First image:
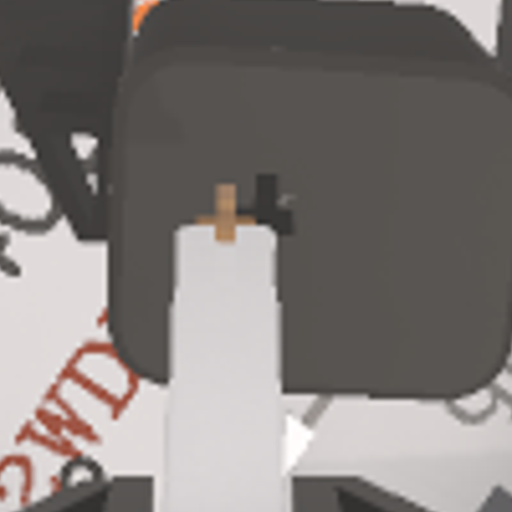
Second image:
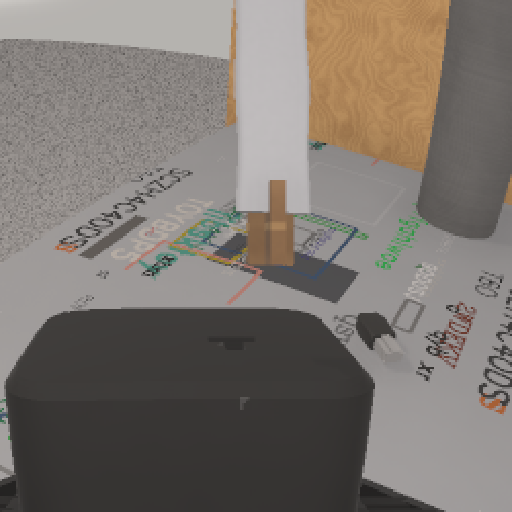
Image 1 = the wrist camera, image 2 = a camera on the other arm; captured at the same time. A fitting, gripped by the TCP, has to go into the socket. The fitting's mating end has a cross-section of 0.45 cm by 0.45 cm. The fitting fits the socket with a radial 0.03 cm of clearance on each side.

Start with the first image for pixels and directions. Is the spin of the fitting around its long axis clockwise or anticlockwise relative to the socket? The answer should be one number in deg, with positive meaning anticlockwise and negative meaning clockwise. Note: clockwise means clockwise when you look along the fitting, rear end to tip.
3
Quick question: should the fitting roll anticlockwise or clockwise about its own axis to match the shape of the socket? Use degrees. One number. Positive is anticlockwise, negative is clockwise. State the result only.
-3
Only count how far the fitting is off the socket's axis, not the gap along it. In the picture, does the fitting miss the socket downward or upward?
It misses upward in the picture.
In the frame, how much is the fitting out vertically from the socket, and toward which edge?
1.8 mm, toward the top edge
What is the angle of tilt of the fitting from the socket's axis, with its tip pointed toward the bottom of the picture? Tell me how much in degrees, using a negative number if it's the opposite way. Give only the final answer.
-9
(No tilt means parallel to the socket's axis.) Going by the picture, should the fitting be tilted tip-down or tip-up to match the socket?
tip-down
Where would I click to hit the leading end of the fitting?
(225, 210)
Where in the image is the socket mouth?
(266, 204)
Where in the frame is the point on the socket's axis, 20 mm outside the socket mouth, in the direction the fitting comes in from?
(273, 276)
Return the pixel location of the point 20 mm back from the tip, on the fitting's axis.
(225, 334)
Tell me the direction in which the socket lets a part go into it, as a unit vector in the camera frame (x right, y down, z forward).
[0.01, -0.44, 0.90]
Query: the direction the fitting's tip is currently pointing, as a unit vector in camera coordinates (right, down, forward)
[0.02, -0.58, 0.81]
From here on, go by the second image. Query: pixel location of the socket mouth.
(233, 343)
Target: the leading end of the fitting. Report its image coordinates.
(272, 265)
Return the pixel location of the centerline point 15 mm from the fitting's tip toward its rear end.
(272, 117)
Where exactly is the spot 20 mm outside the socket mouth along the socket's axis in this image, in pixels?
(238, 149)
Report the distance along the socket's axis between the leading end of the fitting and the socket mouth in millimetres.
8.6 mm
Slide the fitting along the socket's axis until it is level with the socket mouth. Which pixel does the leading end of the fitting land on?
(269, 347)
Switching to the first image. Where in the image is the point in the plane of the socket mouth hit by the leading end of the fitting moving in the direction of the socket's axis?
(225, 183)
